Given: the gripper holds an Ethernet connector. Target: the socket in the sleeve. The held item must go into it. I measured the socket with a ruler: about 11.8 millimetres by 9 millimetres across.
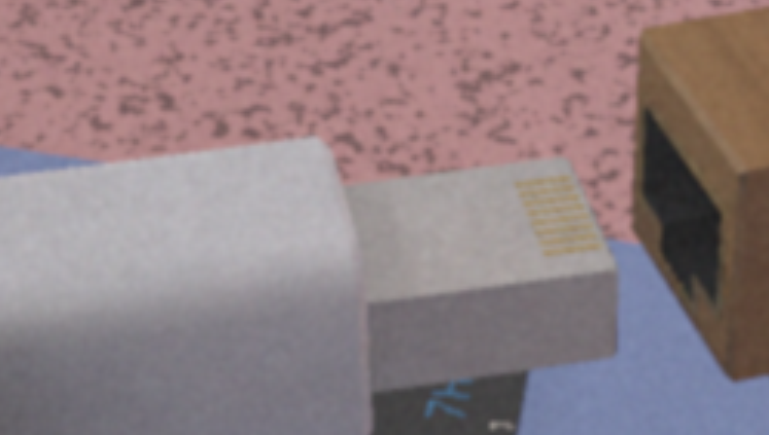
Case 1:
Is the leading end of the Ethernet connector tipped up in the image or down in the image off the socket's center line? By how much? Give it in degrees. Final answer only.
3.0° down
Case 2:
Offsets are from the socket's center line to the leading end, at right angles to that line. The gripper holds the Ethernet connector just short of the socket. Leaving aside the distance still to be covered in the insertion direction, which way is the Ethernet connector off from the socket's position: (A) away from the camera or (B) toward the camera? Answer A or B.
A
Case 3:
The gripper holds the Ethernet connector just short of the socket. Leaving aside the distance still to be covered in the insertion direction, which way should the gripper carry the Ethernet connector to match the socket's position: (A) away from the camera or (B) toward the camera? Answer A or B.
B
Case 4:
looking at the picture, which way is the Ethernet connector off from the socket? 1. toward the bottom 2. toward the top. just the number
1
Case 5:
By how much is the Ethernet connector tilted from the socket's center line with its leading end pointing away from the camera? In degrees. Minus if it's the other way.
-4.4
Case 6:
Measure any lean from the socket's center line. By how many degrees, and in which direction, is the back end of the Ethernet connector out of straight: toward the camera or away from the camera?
4.4°, away from the camera
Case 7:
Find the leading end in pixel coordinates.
[593, 254]
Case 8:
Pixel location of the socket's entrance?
[680, 203]
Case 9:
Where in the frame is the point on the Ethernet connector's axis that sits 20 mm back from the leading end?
[265, 299]
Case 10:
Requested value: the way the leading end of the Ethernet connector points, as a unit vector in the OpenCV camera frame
[0.99, -0.12, 0.11]
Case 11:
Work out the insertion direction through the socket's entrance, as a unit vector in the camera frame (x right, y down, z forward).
[0.97, -0.16, 0.19]
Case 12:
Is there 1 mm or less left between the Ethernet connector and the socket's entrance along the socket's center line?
No
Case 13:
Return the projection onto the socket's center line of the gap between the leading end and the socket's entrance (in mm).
4.8
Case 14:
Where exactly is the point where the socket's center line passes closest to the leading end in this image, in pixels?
[604, 217]
